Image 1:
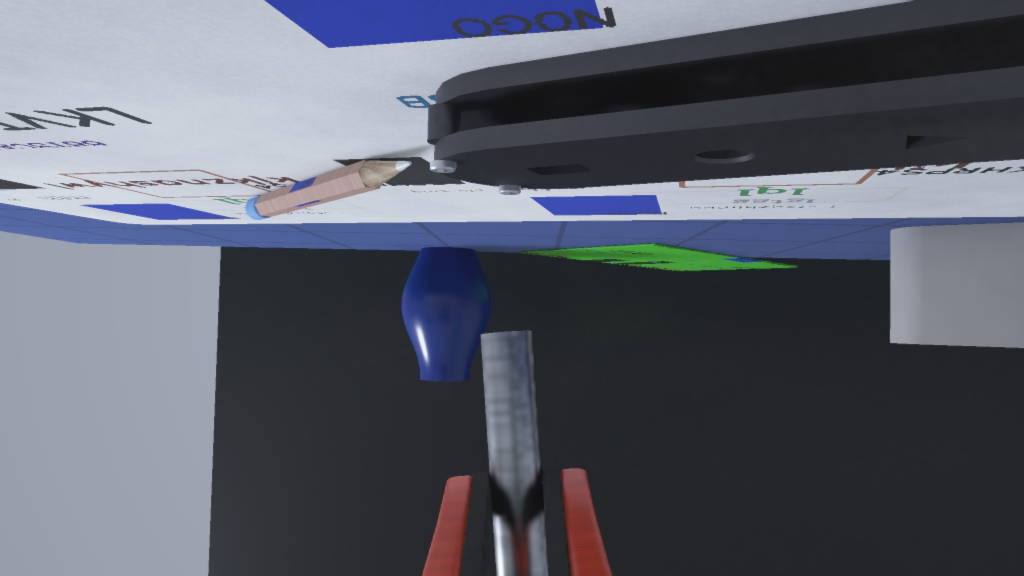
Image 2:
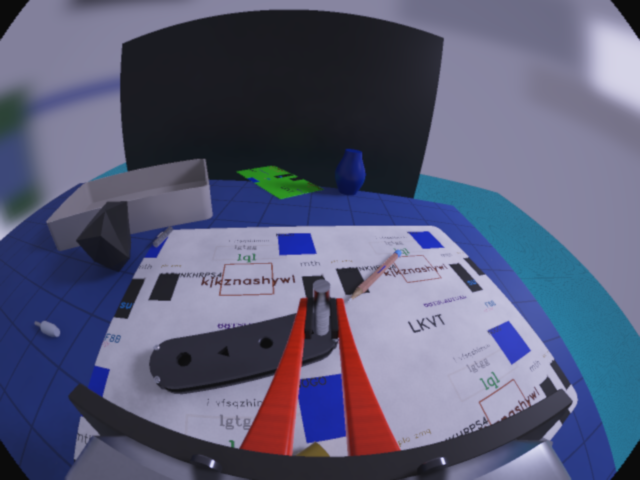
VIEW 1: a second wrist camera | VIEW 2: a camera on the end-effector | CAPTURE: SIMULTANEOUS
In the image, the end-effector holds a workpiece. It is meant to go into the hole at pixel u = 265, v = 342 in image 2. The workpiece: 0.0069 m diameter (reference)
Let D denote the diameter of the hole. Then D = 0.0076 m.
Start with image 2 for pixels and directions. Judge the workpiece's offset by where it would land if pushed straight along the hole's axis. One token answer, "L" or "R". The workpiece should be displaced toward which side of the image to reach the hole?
L
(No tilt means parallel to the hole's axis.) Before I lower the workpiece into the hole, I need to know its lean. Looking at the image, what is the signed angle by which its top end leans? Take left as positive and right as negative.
5.9°
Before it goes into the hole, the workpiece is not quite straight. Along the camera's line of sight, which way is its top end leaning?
Toward the camera
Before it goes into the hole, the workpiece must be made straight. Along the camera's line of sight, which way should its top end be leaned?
Away from the camera
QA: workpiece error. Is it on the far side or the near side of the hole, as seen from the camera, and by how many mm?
Near side, 7.0 mm
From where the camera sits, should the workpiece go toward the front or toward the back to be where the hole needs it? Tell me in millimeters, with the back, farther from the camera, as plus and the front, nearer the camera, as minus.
+7.0 mm
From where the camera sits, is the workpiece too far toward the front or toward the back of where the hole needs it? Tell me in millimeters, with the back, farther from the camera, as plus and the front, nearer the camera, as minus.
-7.0 mm
